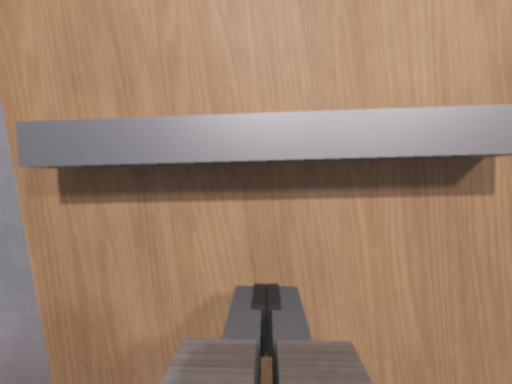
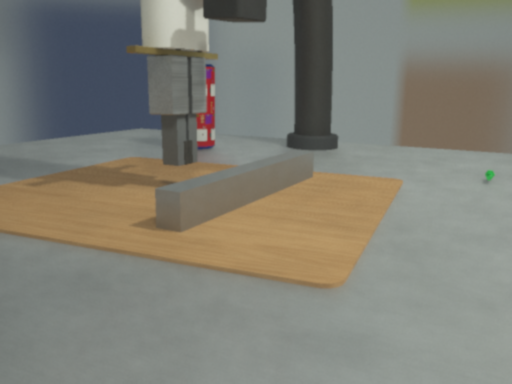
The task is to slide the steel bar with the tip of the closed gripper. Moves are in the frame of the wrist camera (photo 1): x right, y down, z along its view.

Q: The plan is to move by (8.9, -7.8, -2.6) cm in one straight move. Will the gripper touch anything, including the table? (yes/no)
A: no

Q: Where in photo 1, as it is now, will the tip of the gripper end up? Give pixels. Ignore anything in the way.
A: (479, 145)

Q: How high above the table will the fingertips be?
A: 4.3 cm
